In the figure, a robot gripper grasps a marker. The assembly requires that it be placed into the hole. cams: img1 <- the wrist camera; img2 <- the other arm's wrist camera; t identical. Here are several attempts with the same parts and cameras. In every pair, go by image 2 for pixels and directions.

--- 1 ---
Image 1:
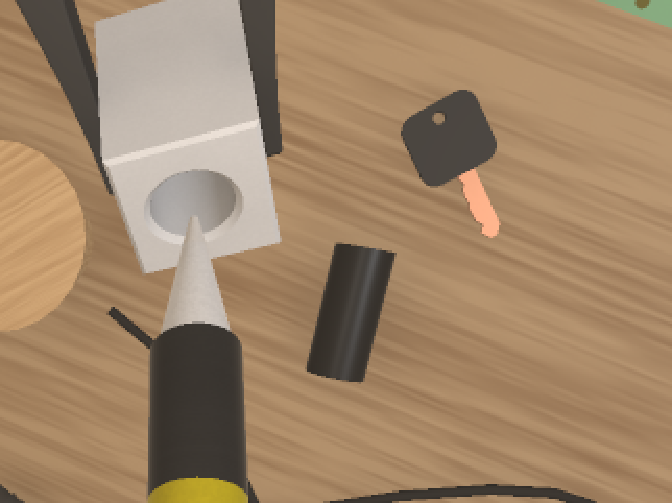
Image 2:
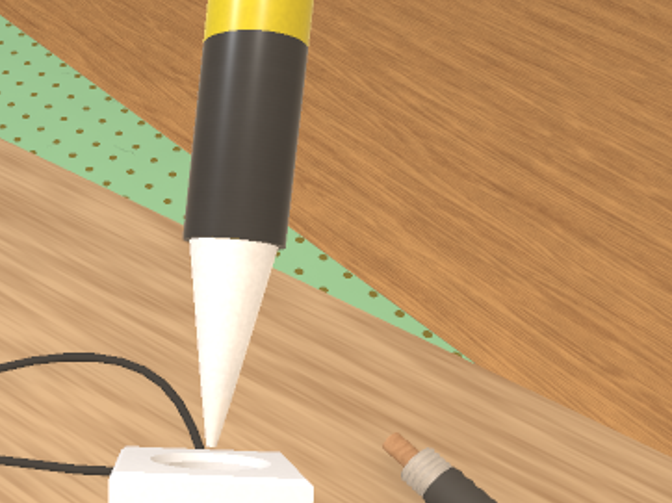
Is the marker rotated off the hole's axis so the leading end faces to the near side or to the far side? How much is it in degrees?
Far side, 0.6 degrees
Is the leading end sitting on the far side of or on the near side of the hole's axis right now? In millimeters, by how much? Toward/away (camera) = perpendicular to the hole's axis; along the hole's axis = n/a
Far side, 0.2 mm
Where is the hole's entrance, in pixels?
[210, 460]

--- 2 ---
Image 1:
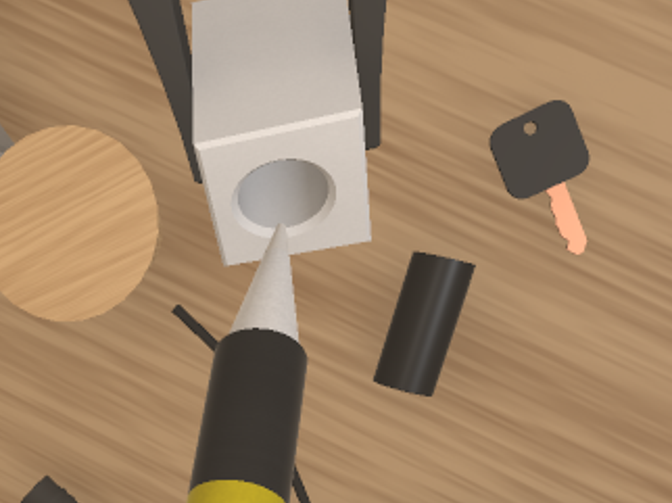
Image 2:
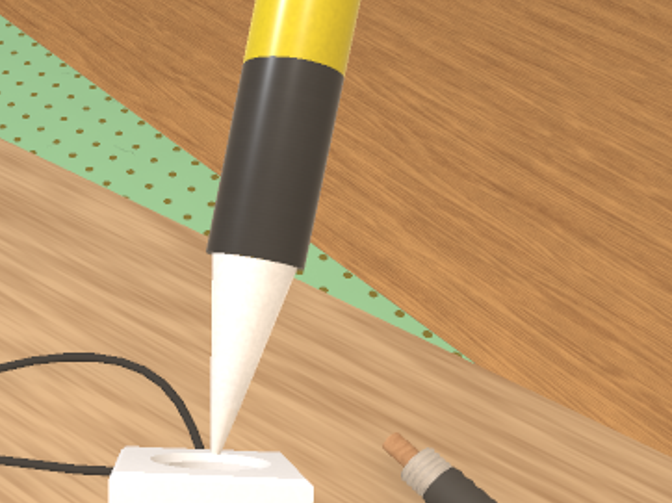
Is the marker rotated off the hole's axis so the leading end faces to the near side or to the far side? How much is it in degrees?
Far side, 1.8 degrees
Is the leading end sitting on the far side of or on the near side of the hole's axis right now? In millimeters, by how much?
Far side, 6.0 mm
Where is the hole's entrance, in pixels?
[210, 460]

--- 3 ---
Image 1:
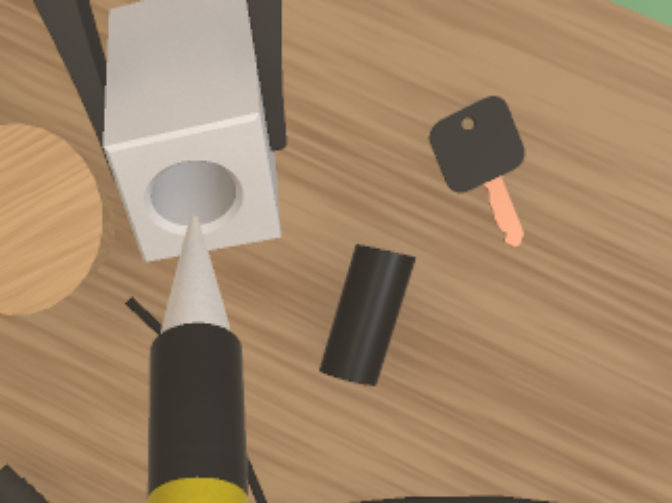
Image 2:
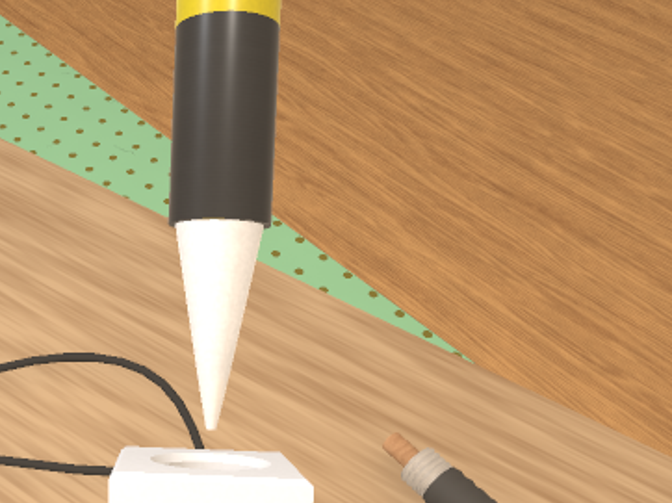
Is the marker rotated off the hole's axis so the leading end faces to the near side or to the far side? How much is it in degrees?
0.0 degrees
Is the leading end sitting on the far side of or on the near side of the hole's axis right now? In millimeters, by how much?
0.0 mm
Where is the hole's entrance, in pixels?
[210, 460]

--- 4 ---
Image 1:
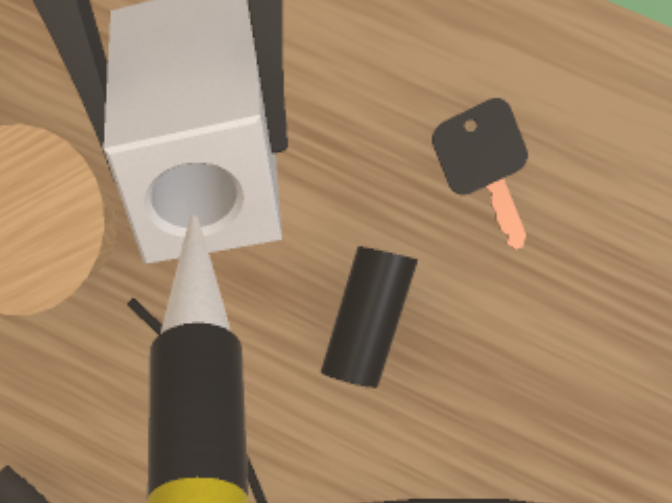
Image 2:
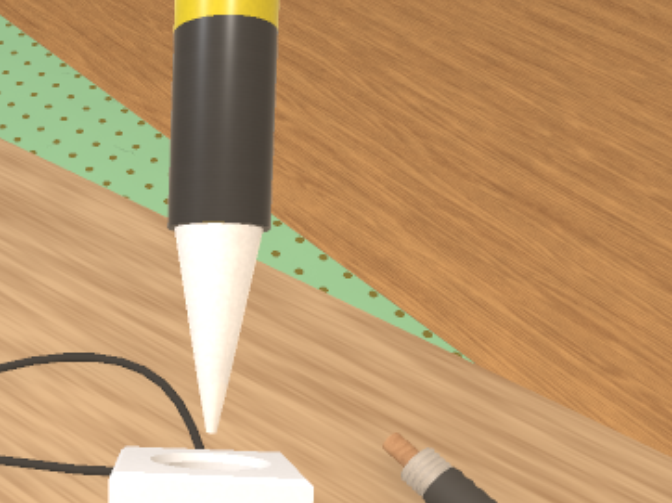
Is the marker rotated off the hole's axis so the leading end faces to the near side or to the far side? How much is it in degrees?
0.0 degrees
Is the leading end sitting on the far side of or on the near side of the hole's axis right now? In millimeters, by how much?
0.0 mm
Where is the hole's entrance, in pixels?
[210, 460]

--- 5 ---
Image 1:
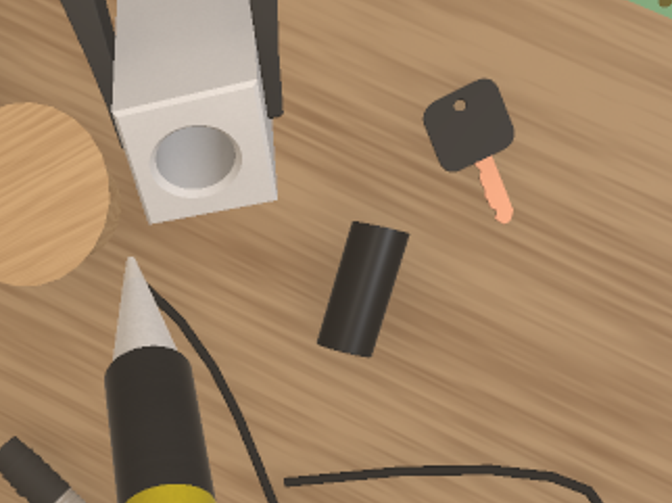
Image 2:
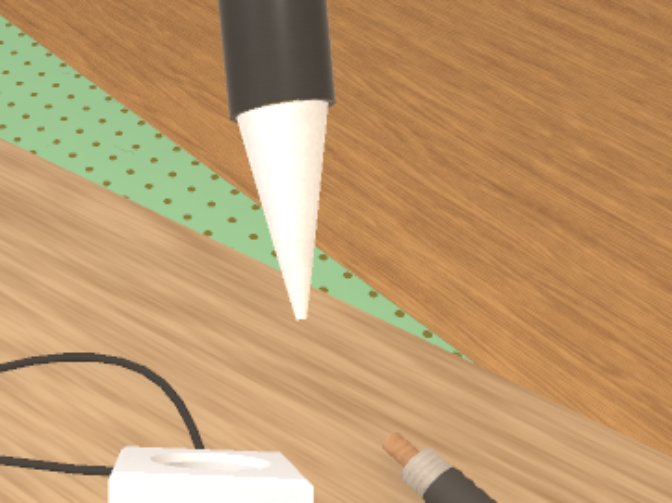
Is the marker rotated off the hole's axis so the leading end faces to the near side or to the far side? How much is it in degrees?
Far side, 5.0 degrees
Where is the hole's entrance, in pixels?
[210, 460]

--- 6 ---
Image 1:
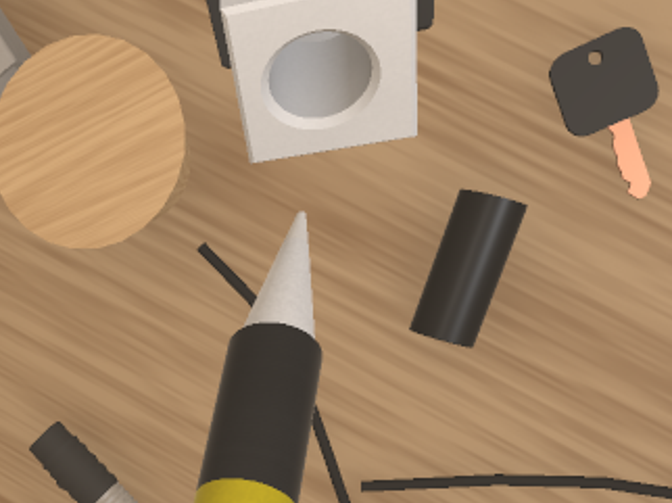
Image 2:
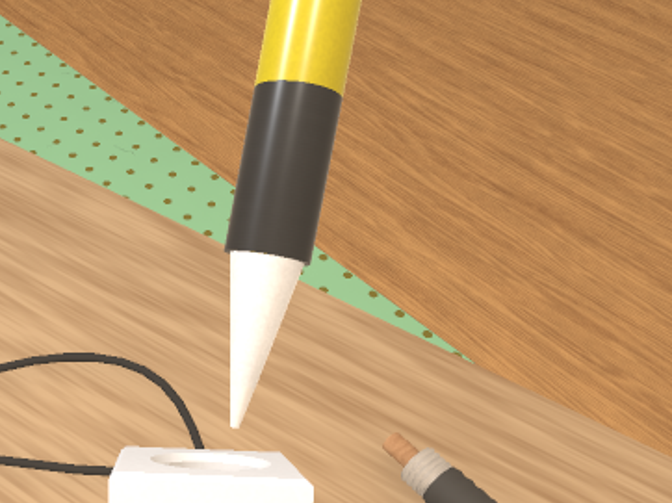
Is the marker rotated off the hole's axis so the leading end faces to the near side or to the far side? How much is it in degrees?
Far side, 0.3 degrees
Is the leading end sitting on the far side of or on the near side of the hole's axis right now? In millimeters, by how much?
Far side, 26.1 mm
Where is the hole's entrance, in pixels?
[210, 460]
